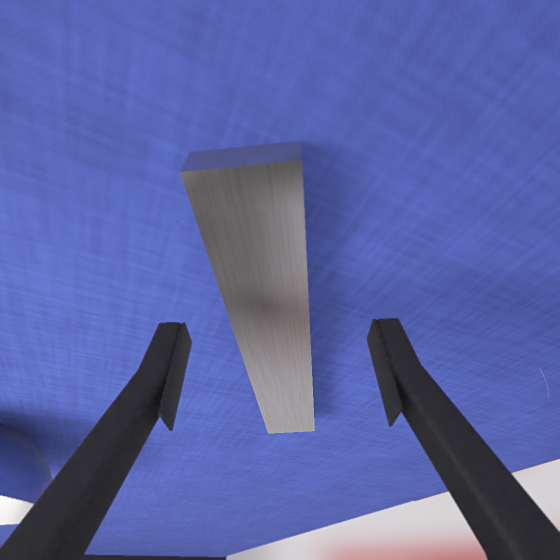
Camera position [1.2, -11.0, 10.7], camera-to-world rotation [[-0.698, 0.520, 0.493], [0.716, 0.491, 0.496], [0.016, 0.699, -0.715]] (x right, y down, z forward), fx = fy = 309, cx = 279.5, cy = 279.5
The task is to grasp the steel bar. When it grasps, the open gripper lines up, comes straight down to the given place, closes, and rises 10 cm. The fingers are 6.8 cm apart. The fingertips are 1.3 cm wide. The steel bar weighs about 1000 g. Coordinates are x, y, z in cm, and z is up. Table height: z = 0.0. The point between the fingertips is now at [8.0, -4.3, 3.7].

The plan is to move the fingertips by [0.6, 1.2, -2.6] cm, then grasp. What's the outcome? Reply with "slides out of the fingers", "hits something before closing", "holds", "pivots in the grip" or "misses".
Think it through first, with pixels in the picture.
Open fingertips: [214, 302] and [359, 299]
Their height above the table: 1.1 cm
Way in: clear.
The fingers overlap it by 0.5 cm from their tips.
Width at the pads: 3.7 cm
Once gripped, the pads press on it head-on.
Weight: about 1000 g
Center of mass: [277, 347], 4.3 cm horizontally from the middle of where it's gripped
That's more twist than the pads can resist.
Answer: pivots in the grip
